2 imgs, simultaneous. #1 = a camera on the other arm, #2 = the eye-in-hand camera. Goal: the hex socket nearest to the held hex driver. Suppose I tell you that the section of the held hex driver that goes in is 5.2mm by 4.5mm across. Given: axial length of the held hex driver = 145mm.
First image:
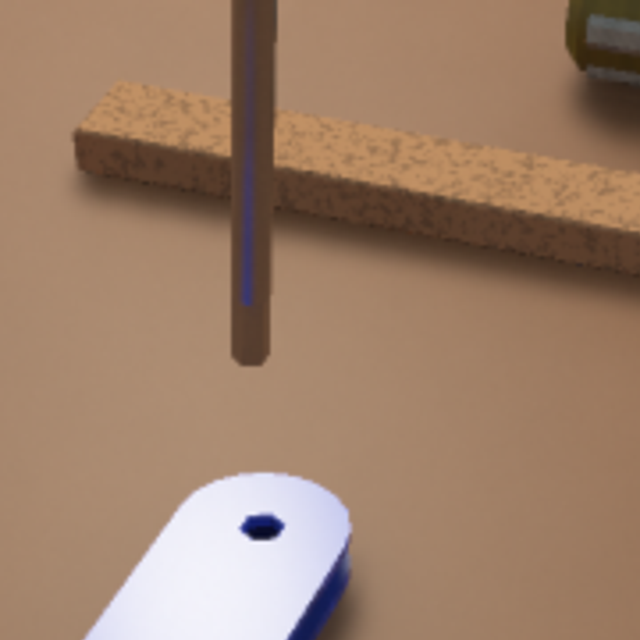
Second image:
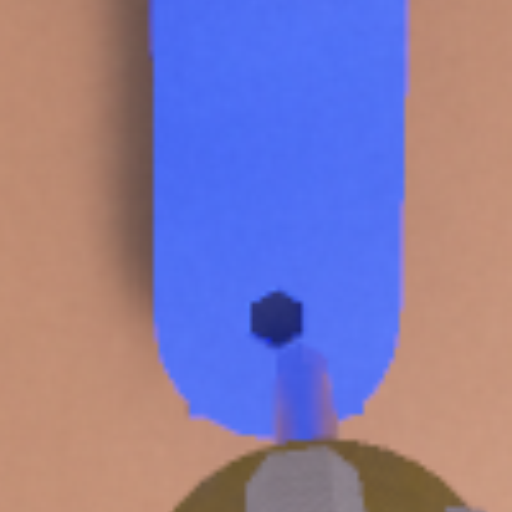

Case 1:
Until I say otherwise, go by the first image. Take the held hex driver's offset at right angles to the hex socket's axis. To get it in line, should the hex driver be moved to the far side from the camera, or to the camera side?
To the far side from the camera, 1.3 mm.
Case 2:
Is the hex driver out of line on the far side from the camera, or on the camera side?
On the camera side, 1.3 mm.
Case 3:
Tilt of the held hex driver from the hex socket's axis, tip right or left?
left
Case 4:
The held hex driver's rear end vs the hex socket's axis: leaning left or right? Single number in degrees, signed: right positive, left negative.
3
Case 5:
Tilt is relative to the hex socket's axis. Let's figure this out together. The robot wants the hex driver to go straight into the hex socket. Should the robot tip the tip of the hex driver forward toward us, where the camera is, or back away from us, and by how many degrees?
Forward toward us, 3 degrees.
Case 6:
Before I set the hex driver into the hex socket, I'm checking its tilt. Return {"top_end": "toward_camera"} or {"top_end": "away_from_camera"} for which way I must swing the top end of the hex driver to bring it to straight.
{"top_end": "away_from_camera"}
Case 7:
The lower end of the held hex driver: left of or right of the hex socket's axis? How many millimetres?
left, 0.5 mm
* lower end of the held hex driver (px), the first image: (250, 357)
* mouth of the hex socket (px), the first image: (262, 527)
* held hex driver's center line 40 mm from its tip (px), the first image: (253, 78)
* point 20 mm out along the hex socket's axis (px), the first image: (256, 409)
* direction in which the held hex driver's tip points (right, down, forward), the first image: [-0.08, 0.65, 0.76]
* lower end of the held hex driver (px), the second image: (300, 369)
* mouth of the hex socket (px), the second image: (276, 319)
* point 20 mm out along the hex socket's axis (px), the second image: (292, 362)
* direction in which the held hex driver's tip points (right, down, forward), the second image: [0.00, -0.20, 0.98]
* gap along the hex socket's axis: 29.2 mm
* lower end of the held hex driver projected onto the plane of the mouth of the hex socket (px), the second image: (276, 305)
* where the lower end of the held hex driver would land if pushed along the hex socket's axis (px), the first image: (258, 532)
